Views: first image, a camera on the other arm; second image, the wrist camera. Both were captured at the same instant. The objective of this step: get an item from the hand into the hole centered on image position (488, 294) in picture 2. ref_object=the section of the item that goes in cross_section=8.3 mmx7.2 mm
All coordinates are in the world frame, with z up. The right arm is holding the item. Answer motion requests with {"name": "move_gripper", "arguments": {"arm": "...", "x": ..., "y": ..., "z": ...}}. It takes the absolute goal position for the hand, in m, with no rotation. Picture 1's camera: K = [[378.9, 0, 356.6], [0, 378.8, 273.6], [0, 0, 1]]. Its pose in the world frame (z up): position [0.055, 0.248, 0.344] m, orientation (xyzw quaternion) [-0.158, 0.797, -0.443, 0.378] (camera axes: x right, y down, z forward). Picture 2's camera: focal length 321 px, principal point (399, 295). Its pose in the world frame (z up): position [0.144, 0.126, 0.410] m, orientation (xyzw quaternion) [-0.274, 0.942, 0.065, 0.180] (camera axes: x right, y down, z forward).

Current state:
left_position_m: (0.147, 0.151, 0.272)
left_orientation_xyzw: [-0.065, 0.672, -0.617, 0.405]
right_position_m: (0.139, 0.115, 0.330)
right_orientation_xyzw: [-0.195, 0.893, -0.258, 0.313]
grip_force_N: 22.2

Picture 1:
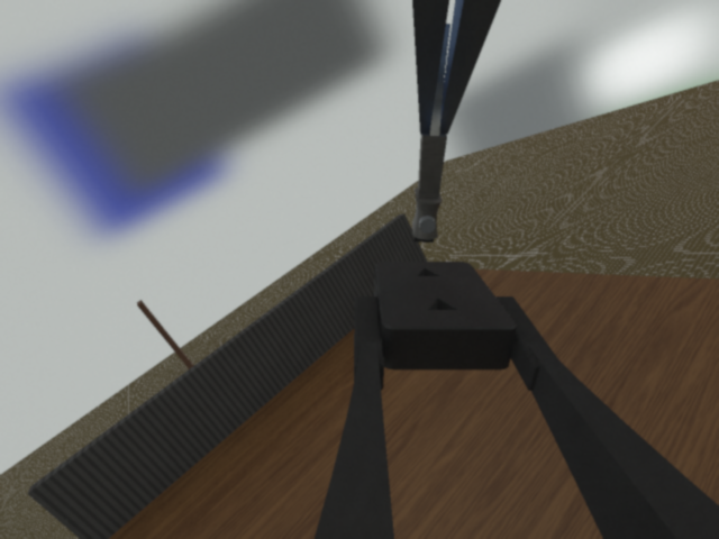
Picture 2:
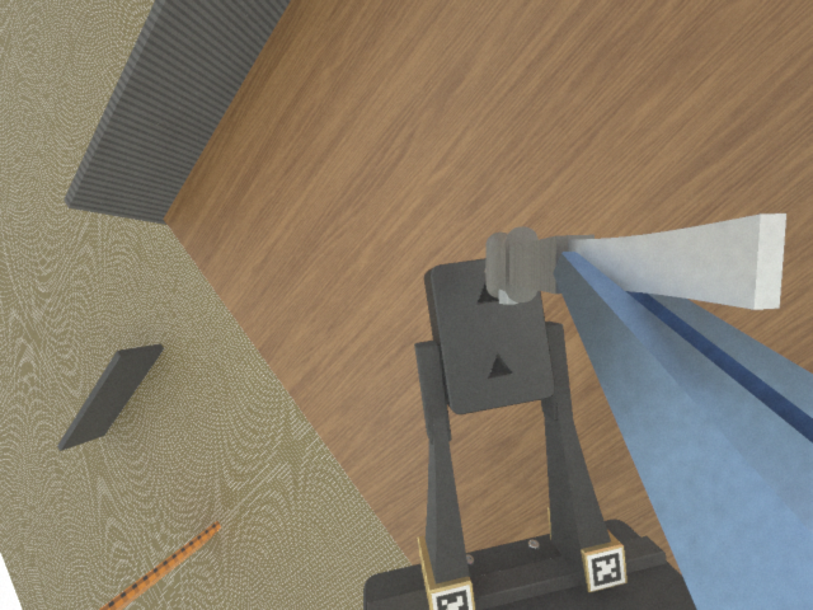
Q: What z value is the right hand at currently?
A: 0.330
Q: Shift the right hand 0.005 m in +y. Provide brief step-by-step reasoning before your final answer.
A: Now at (0.139, 0.115, 0.330)
Move by (0.000, 0.005, 0.000)
x: 0.139 + 0.000 = 0.139
y: 0.115 + 0.005 = 0.120
z: 0.330 + 0.000 = 0.330
Final answer: {"name": "move_gripper", "arguments": {"arm": "right", "x": 0.139, "y": 0.120, "z": 0.330}}
